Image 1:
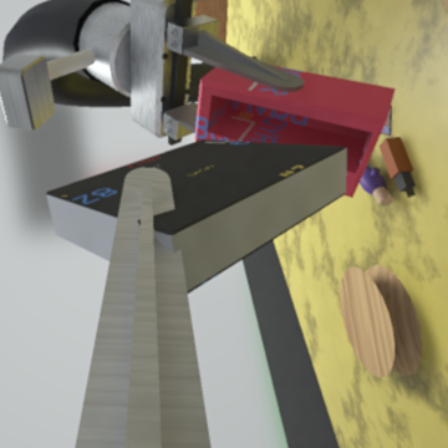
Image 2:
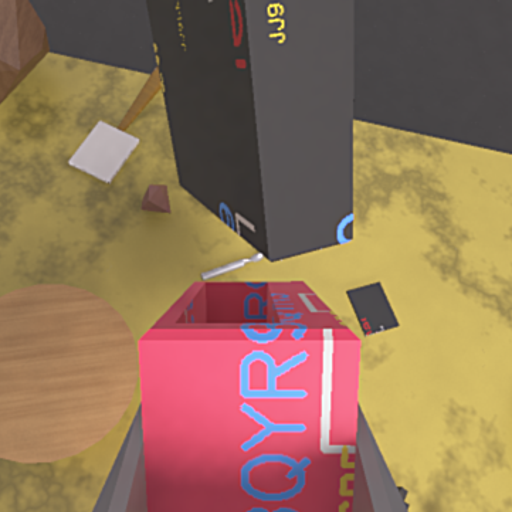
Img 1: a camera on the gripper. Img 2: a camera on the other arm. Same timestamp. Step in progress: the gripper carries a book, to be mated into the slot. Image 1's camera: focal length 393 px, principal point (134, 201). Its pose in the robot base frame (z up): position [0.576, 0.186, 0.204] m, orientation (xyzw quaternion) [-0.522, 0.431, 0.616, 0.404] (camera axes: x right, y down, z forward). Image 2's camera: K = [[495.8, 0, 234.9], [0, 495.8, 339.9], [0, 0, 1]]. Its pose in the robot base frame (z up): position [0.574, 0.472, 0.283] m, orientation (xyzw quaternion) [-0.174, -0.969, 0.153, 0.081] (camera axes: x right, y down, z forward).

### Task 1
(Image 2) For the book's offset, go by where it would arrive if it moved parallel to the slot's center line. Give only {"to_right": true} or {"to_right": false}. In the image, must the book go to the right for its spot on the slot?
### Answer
{"to_right": false}
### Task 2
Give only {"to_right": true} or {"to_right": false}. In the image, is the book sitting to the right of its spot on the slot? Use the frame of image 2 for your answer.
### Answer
{"to_right": true}
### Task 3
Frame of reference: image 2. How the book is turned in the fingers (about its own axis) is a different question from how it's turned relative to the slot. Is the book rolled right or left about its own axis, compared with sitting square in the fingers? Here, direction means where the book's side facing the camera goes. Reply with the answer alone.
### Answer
Right
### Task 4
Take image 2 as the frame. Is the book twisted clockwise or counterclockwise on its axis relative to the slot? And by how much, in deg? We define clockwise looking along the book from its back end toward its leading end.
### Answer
20° counterclockwise
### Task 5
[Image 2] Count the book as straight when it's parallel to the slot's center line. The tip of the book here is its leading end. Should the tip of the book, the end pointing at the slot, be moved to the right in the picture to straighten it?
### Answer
No
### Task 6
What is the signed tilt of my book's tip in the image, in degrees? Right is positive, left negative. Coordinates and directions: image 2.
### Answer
6°
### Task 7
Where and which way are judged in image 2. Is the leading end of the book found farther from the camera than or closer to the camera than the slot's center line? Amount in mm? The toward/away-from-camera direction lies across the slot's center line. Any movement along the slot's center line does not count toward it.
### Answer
0.4 mm farther
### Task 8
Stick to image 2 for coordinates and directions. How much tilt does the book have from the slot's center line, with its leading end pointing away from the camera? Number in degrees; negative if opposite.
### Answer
+19
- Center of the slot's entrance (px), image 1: (280, 132)
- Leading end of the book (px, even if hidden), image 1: (264, 162)
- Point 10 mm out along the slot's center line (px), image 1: (275, 140)
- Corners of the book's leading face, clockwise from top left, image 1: (203, 140), (345, 148), (344, 192), (206, 173)
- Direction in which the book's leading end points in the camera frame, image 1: [0.78, -0.32, 0.55]
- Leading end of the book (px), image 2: (248, 209)
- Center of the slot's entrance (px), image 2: (233, 297)
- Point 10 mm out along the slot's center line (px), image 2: (232, 266)
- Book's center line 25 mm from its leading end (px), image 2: (239, 124)
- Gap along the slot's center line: 27.4 mm
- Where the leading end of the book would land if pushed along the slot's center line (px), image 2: (248, 296)
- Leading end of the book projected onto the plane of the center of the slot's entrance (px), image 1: (279, 140)
